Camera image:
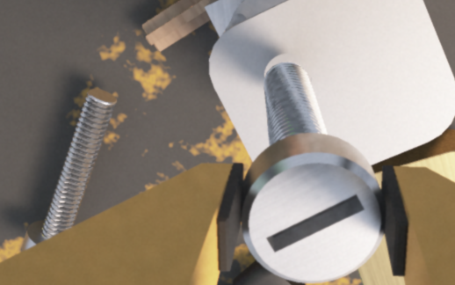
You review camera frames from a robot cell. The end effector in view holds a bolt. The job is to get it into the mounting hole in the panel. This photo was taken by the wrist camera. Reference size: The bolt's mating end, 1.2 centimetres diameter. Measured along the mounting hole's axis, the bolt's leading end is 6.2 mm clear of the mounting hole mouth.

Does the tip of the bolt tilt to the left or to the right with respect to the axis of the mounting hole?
Left
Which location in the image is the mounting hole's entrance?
[287, 76]
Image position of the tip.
[286, 83]
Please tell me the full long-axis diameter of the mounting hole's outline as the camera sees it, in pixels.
47 px
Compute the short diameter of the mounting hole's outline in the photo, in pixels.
46 px
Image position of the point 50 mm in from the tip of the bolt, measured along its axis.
[301, 156]
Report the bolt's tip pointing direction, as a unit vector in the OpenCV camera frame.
[-0.02, -0.38, 0.92]
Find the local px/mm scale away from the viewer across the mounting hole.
3.7
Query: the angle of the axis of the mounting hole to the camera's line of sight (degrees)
15 deg
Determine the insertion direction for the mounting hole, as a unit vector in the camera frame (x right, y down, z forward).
[0.08, -0.38, 0.92]
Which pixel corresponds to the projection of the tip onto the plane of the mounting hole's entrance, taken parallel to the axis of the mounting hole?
[287, 77]
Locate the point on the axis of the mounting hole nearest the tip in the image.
[287, 83]
